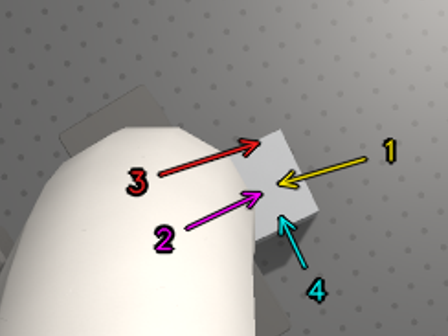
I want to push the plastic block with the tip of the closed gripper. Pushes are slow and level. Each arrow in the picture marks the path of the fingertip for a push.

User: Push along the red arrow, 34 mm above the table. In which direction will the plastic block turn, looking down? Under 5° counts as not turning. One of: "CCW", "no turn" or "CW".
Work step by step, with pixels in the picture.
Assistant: The push goes from (160, 174) to (257, 143).
In the picture, it goes mostly right.
The center of mass is at (266, 189).
The push's line passes above the center of mass.
Pushing right, above the center of mass, turns it clockwise.
Answer: CW
